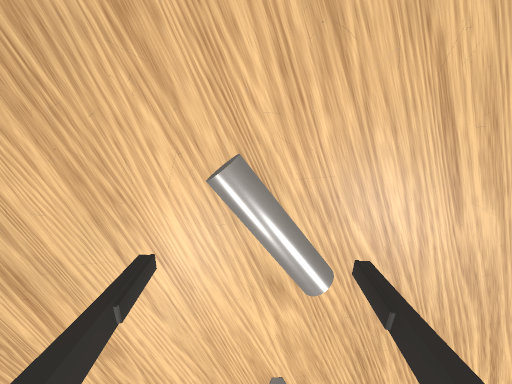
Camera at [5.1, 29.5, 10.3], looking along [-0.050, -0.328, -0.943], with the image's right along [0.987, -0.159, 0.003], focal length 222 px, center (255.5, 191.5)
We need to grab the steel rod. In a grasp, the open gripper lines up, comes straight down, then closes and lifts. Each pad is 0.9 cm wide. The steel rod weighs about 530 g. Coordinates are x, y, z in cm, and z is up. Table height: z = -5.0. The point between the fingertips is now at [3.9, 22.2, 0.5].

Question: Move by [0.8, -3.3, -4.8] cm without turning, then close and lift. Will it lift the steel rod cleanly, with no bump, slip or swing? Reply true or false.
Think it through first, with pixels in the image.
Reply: Open fingertips: [205, 255] and [338, 259]
Their height above the table: 0.7 cm
Way in: clear.
The fingers overlap it by 2.1 cm from their tips.
Width at the pads: 4.0 cm
Once gripped, the pads press on it about 25° from head-on.
Weight: about 530 g
Center of mass: [274, 229], 3.8 cm horizontally from the middle of where it's gripped
That's more twist than the pads can resist.
Answer: false

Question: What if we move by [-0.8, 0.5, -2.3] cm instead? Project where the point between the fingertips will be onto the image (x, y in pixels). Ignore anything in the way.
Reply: [241, 234]

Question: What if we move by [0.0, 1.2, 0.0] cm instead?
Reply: [251, 244]

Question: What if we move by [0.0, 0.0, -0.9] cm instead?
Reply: [255, 254]

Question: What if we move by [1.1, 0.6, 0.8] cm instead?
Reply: [275, 261]

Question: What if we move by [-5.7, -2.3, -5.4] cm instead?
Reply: [190, 254]
